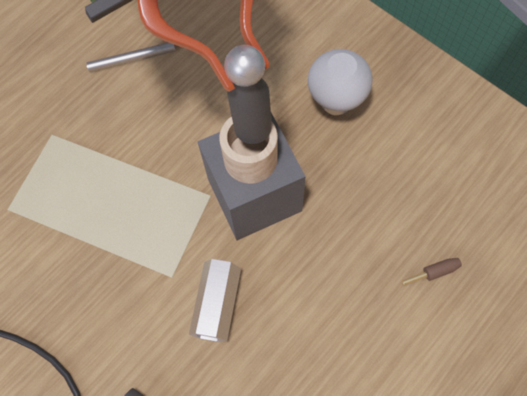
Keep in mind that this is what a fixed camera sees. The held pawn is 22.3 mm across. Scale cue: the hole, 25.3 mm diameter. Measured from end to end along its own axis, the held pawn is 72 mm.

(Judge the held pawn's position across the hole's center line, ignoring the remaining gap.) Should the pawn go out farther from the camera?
No
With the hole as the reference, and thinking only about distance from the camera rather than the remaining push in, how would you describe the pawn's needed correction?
Closer to the camera
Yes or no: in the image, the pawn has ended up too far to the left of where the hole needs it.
No
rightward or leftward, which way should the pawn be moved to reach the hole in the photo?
leftward
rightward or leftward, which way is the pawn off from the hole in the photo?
rightward
